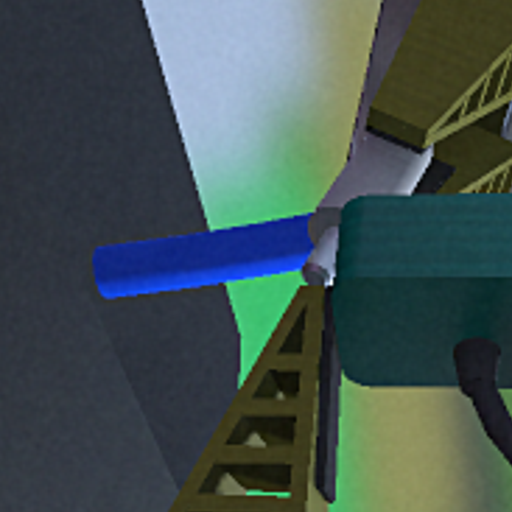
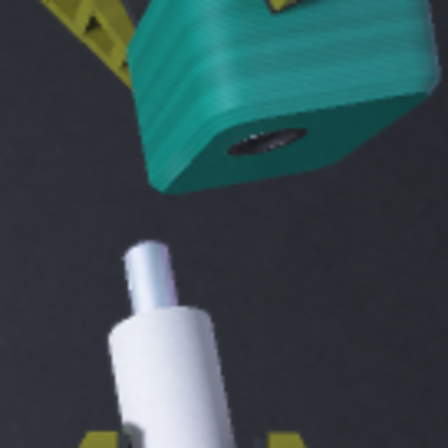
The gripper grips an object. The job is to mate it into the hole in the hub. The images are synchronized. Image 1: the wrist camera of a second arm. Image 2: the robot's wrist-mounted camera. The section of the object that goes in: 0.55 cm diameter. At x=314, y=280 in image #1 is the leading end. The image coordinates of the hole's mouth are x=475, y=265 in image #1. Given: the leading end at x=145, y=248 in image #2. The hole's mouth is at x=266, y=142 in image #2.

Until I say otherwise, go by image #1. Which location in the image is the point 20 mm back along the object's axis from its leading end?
x=362, y=205
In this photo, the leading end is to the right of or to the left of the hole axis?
Left
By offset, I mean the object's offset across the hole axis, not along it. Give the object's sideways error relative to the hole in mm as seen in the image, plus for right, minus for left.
-24.3 mm
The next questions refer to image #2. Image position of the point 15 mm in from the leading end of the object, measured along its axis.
x=165, y=361
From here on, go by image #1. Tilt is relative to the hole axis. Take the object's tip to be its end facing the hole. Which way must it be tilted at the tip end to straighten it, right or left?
right
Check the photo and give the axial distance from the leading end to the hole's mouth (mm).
4.3
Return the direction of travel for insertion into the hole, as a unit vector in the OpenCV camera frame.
[-0.07, 0.81, -0.58]
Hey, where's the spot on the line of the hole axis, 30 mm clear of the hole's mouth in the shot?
x=472, y=132
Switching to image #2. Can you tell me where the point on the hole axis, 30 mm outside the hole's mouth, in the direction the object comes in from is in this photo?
x=317, y=438
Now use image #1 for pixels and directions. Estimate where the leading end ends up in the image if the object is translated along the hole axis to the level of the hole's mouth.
x=311, y=300
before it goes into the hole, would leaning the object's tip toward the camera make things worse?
yes
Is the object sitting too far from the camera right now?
Yes
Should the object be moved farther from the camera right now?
No
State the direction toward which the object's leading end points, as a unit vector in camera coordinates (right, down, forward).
[-0.39, 0.71, -0.58]
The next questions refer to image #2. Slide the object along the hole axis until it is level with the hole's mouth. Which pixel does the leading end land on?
x=138, y=213
